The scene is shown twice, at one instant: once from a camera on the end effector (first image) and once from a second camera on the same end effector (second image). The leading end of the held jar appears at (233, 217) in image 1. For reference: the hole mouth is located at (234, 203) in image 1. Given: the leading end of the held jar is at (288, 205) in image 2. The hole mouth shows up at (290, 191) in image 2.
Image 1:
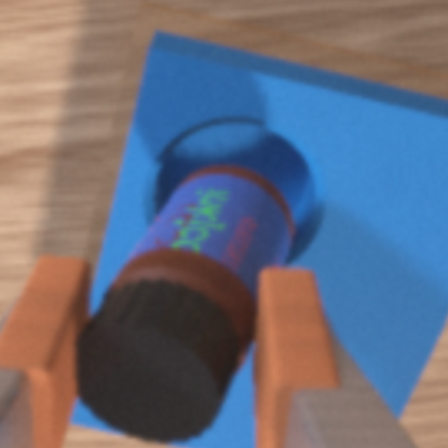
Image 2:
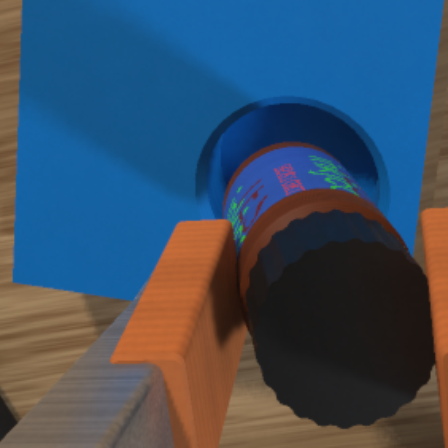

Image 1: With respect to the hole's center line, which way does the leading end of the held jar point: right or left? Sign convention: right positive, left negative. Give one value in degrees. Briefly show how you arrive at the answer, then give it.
Leading end at (233, 217)
50 mm back along its center line: (149, 372)
If it were straight, that would be at (237, 361)
The difference has a component of 89.4 px left
At about 6.77 px/mm, that's 89.4 / 6.77 = 13.2 mm
Its back end leans asin(13.2 / 50) = 15° that way, so its leading end points right
Answer: 15

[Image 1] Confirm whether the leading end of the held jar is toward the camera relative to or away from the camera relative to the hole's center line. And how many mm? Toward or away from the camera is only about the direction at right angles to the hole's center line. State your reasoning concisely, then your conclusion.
Image 1: leading end at (233, 217), hole at (234, 203)
Image 2: leading end at (288, 205), hole at (290, 191)
Let g be the gap along the axis, d the offset away from image 1's camera, and s the offset to the right in image 1
s ≈ -0.3 mm
In image 1 it looks 2.9 mm out along the axis: 0.41 g + 0.91 d = 2.9
In image 2 it looks 2.8 mm out along the axis: 0.4 g - 0.83 d + 0.4 s = 2.8
Solving: g = 7.2 mm, d = -0.1 mm
Answer: 0.1 mm toward

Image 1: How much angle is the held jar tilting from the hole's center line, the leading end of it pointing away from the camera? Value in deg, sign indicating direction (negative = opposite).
-4
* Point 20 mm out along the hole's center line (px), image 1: (236, 246)
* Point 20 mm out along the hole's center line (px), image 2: (279, 235)
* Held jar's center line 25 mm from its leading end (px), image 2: (311, 252)
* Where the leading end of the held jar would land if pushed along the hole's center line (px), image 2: (292, 191)
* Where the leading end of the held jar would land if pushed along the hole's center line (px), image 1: (233, 203)
